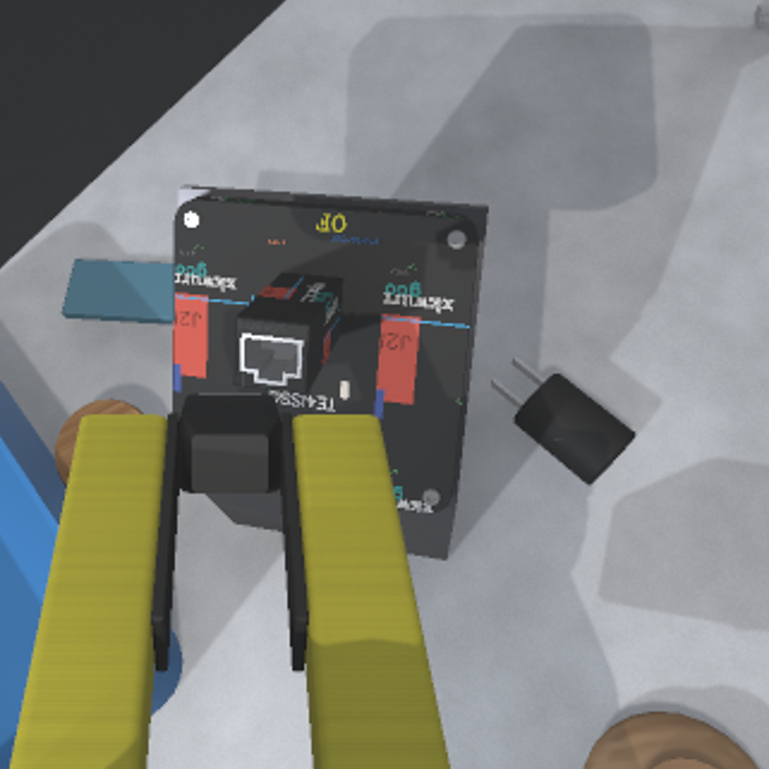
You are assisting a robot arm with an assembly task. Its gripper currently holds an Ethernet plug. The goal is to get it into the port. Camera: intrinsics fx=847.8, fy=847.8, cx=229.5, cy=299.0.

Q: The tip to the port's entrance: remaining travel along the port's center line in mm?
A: 32.5 mm

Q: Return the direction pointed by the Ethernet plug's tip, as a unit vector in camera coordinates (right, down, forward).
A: [0.00, -0.07, 1.00]

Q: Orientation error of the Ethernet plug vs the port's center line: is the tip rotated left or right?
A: Left

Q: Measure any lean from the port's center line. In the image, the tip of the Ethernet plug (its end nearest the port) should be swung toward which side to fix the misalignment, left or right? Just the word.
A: right

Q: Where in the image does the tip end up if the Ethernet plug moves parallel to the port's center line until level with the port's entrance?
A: [271, 356]

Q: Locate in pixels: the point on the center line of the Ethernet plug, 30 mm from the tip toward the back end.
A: [229, 450]

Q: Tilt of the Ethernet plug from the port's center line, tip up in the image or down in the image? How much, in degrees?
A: Down, 10.7°

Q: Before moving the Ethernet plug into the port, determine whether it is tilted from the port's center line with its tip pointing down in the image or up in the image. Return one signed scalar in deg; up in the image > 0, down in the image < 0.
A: -10.7

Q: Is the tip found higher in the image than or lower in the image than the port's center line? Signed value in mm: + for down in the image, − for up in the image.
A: 0.0

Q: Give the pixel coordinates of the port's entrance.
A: [271, 356]

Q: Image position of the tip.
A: [229, 409]

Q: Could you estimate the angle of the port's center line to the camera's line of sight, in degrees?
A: 22.7°

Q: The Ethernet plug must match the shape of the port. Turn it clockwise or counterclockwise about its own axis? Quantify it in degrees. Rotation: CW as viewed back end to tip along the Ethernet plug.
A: Clockwise, 3.1°
